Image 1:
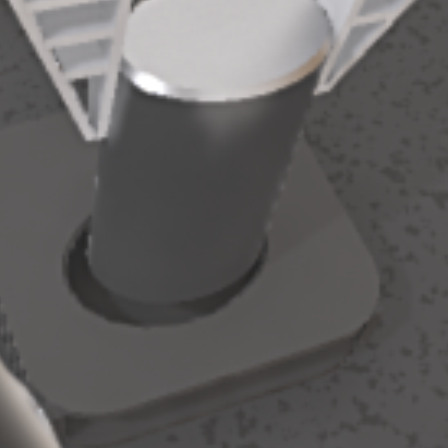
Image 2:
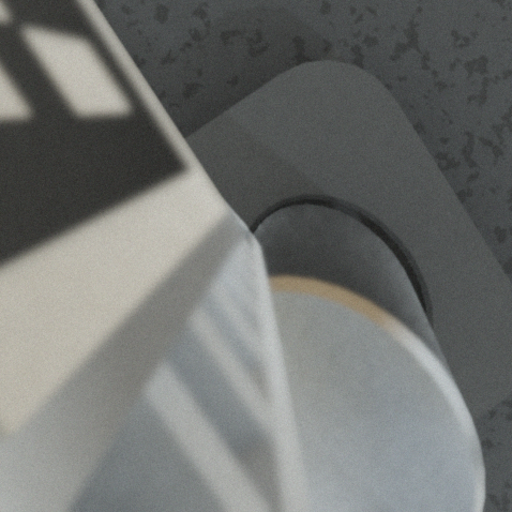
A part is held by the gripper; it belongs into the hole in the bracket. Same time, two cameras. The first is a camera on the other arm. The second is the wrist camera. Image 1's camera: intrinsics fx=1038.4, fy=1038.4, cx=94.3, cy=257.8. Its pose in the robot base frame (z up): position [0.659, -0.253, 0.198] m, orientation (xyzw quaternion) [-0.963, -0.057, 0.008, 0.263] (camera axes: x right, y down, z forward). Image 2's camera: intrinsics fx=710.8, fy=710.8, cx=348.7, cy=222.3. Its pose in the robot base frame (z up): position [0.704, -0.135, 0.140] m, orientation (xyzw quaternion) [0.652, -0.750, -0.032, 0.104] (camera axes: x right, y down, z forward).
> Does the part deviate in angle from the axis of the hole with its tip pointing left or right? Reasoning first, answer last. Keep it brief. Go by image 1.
Tip at x=175, y=247
50 mm back along its center line: x=215, y=71
If it were straight, that would be at x=200, y=90
The difference has a component of 12.5 px right
At about 6.08 px/mm, that's 12.5 / 6.08 = 2.1 mm
Its back end leans asin(2.1 / 50) = 2° that way, so its tip points left
Answer: left
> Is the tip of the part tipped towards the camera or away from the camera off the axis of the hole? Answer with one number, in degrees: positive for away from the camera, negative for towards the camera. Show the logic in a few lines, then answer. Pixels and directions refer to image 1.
Tip at x=175, y=247
50 mm back along its center line: x=215, y=71
If it were straight, that would be at x=200, y=90
The difference has a component of 21.3 px away from the camera
At about 4.67 px/mm, that's 21.3 / 4.67 = 4.6 mm
Its back end leans asin(4.6 / 50) = 5° that way, so its tip points towards the camera
Answer: -5
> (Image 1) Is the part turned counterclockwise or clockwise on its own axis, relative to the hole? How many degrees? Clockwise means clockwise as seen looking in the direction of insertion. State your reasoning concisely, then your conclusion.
Across its tip, its midline runs from x=97, y=272 to x=250, y=223
Matched to the hole, that would run from x=95, y=268 to x=252, y=227
So it's rolled about 4° counterclockwise
Answer: 4 degrees counterclockwise
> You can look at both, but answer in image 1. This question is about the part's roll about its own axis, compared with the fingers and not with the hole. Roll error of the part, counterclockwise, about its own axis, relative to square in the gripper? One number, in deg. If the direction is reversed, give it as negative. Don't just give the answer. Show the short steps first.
Across its tip, its midline runs from x=97, y=272 to x=250, y=223
Square in the fingers, that would run from x=94, y=265 to x=253, y=230
So it's rolled about 6° counterclockwise
Answer: 6
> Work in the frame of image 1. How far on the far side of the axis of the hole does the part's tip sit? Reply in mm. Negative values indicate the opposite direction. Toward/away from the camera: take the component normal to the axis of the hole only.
0.6
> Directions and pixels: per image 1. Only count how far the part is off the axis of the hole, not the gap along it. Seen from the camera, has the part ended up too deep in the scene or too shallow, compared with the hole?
Too deep
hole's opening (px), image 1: x=165, y=253
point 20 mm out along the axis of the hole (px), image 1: x=173, y=200
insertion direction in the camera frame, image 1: [-0.01, 0.51, 0.86]
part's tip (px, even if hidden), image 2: x=334, y=296
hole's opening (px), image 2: x=337, y=302
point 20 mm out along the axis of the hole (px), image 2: x=349, y=339
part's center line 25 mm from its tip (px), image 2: x=333, y=339
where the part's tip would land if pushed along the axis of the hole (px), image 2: x=333, y=293
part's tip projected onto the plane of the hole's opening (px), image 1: x=174, y=252
